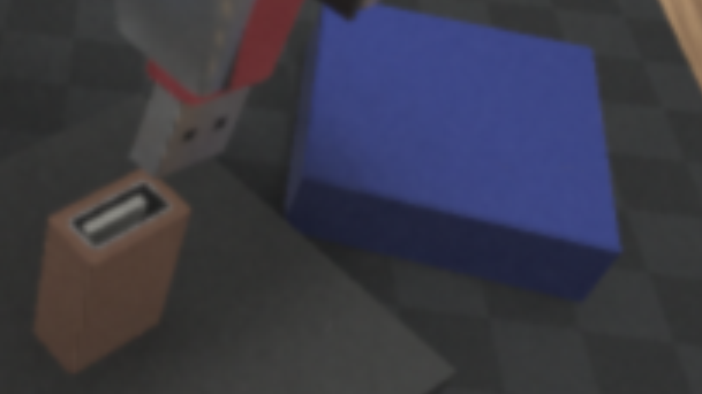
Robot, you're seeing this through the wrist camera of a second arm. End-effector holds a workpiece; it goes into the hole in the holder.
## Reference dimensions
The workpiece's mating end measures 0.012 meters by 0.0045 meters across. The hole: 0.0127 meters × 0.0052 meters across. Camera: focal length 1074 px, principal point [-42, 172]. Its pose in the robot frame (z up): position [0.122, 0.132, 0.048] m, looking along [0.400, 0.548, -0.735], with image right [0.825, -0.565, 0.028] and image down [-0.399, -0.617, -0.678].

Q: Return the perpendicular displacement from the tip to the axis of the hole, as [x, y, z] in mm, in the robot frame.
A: [-3.3, 3.7, 0.0]
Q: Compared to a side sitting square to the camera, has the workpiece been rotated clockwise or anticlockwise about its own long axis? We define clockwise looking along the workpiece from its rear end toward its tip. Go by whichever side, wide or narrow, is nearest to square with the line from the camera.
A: clockwise
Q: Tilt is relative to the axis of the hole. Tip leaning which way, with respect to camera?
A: Toward the camera.
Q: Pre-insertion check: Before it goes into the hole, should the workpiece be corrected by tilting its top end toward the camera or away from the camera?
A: Its top end should be tilted 8° toward the camera.
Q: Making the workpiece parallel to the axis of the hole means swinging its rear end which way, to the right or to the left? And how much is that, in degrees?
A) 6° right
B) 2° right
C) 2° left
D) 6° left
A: D
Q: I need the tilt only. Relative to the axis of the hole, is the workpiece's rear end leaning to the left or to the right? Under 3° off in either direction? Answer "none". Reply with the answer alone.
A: right
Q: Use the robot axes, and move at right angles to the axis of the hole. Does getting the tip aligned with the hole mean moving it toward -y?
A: no
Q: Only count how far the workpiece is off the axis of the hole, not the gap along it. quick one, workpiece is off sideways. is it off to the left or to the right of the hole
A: to the right
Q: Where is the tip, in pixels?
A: [176, 154]
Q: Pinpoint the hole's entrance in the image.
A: [120, 214]
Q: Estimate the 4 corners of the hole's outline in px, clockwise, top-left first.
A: [68, 221], [144, 181], [171, 206], [94, 248]
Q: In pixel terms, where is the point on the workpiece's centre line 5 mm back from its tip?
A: [189, 122]
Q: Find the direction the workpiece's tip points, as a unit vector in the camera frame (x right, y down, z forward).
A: [-0.16, 0.74, 0.65]
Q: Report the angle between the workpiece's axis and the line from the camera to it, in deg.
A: 53°
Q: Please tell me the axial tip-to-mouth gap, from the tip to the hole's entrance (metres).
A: 0.0124 m
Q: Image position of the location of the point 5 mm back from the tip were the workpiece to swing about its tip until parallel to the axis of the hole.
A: [184, 125]
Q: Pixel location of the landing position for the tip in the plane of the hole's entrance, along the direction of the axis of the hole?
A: [159, 222]
